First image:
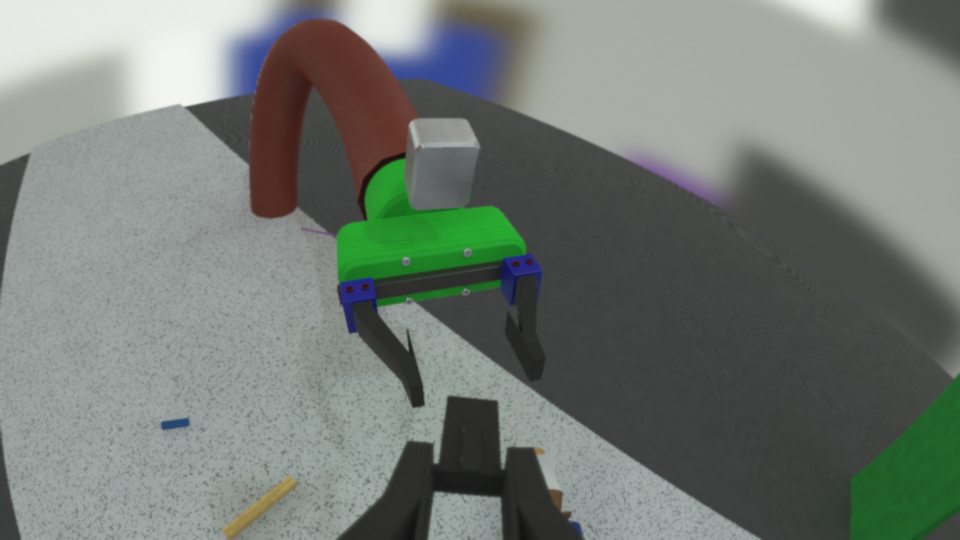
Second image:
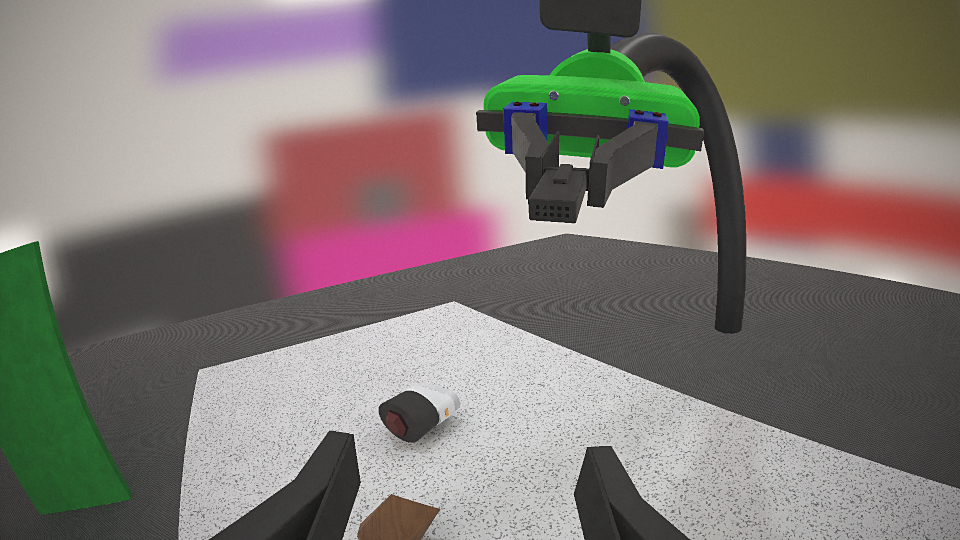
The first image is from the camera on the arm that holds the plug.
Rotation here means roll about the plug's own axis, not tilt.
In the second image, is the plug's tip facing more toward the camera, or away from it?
Toward

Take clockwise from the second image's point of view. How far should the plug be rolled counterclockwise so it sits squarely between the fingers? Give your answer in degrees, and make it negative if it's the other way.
-3

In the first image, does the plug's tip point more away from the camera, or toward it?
Away

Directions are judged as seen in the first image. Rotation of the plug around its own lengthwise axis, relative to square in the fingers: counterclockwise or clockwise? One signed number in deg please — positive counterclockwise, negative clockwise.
-3

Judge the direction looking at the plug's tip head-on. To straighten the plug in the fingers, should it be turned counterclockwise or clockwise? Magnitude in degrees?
3° clockwise
